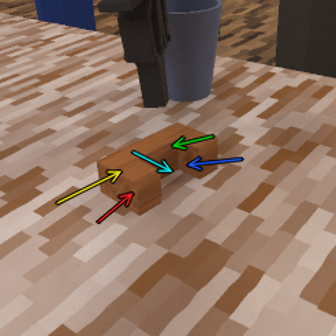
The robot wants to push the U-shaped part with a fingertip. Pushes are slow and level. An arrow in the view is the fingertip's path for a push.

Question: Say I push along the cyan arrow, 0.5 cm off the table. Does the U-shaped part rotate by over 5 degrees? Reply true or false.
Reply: true
